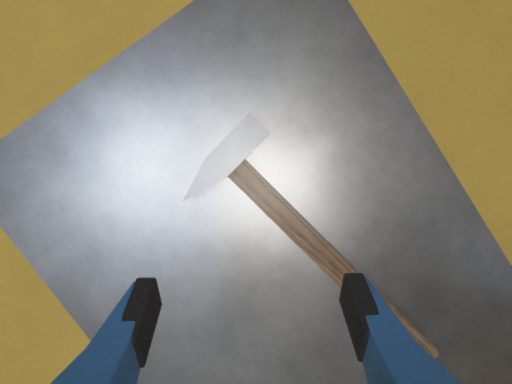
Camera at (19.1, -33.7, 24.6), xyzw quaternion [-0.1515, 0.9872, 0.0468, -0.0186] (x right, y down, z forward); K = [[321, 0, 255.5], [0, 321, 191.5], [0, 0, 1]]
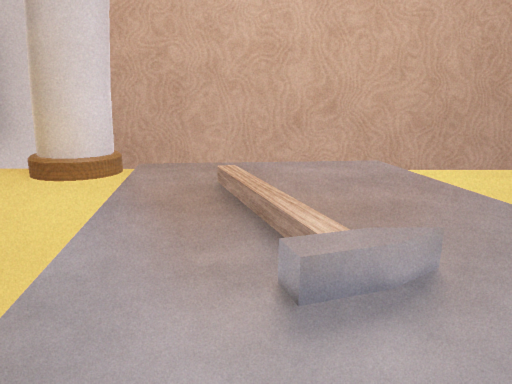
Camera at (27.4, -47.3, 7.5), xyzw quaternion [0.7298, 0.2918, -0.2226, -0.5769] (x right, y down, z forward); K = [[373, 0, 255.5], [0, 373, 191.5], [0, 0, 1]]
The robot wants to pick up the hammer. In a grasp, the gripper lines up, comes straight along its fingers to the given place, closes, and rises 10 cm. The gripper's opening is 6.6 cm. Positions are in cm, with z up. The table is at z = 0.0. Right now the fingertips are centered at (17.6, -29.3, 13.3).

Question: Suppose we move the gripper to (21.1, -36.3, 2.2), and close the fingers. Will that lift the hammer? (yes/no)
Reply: no
